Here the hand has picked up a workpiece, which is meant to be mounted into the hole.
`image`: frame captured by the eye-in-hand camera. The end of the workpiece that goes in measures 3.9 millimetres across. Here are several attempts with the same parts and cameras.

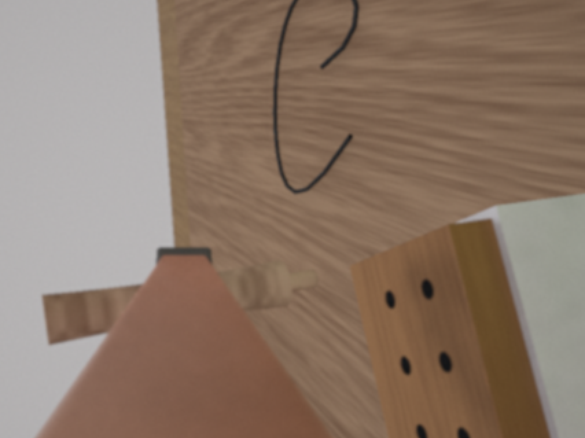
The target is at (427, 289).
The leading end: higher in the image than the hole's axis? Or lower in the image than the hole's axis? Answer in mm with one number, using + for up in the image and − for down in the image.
5.8

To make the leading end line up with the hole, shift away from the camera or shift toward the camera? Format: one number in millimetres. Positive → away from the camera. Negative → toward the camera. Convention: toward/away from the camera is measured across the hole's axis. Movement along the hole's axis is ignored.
-8.4

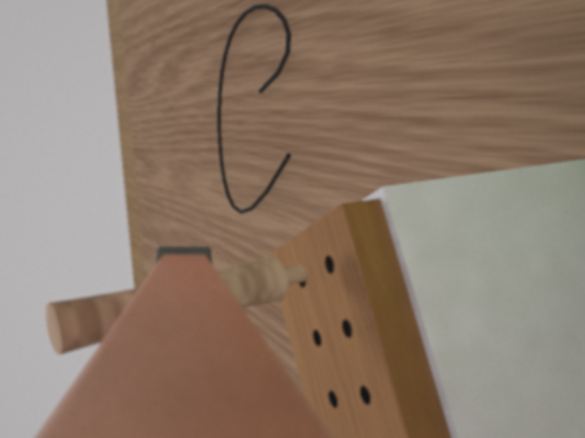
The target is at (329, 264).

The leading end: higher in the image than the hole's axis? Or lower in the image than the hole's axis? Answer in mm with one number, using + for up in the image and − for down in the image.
-0.7

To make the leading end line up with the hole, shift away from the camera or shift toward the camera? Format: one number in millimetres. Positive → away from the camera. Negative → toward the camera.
4.1

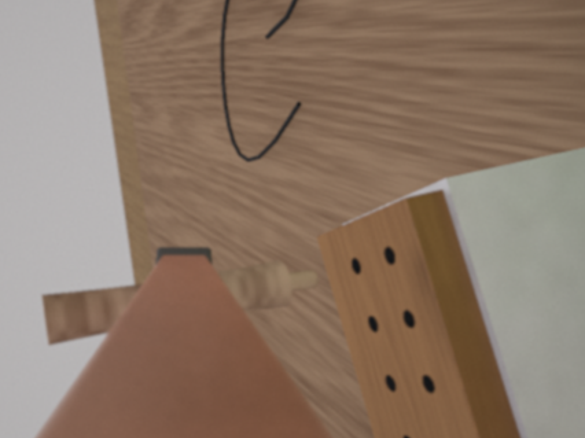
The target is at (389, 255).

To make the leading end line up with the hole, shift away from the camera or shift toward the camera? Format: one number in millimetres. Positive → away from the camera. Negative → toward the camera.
5.6

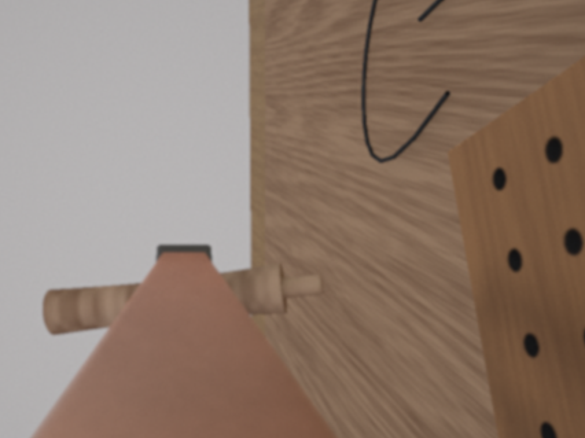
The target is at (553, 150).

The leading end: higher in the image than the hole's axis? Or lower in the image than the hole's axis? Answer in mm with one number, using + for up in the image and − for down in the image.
-20.3

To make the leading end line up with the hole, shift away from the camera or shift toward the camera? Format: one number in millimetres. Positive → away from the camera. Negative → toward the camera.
-24.8

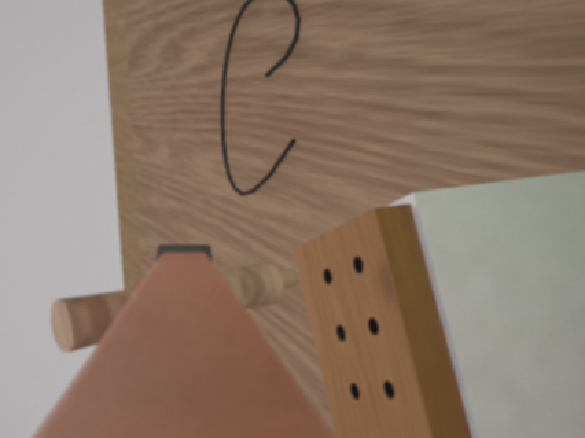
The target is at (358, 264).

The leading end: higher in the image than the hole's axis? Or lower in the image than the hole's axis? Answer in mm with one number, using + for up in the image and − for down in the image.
-0.5

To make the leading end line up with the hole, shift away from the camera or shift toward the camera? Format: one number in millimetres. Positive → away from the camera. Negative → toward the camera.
4.0

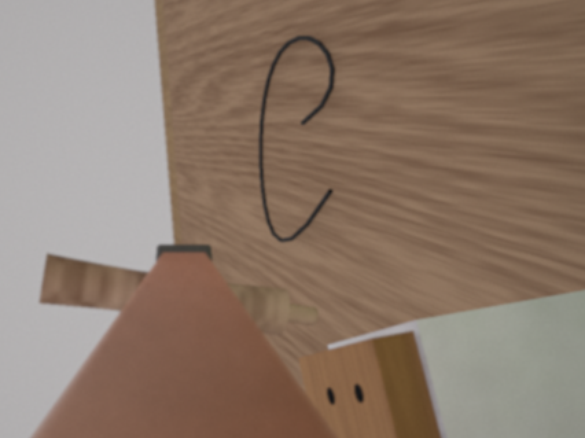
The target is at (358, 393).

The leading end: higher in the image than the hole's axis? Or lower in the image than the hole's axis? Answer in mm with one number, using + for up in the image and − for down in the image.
17.4

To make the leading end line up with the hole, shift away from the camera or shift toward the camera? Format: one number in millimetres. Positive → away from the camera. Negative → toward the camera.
9.9

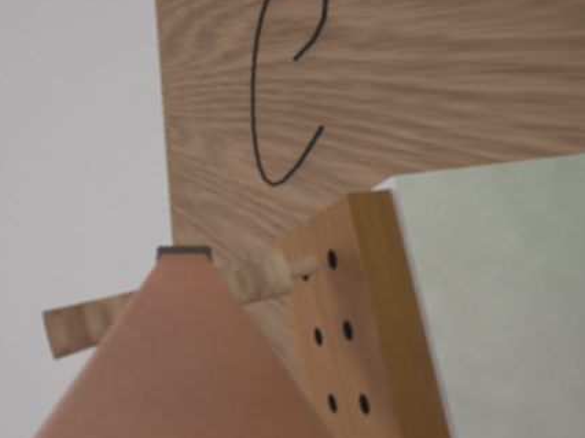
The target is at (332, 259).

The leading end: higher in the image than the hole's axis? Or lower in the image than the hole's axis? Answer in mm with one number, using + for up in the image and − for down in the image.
-0.2

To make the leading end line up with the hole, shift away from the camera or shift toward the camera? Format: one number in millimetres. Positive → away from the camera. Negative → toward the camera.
-0.1

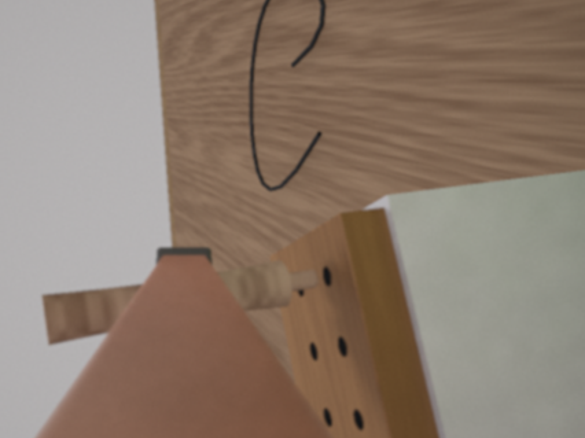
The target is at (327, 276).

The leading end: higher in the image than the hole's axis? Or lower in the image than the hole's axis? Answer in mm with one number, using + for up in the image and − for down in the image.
0.0

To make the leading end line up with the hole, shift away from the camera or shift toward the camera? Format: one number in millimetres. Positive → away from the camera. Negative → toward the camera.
0.0
